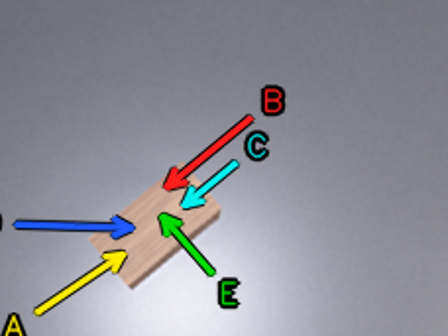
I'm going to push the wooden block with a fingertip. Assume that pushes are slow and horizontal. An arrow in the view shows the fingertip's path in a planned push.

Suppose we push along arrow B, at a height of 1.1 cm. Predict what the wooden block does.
It slides, and turns counterclockwise by about 10° (seen from above).
